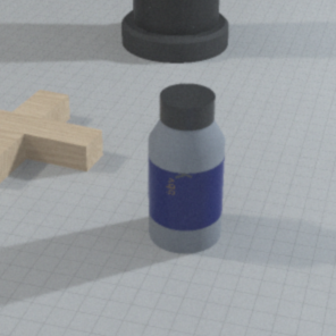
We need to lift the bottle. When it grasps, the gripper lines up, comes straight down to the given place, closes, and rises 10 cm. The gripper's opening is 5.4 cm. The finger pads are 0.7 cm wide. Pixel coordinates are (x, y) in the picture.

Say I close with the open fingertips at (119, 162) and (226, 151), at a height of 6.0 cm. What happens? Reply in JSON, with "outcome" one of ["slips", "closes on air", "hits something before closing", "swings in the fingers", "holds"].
{"outcome": "slips"}
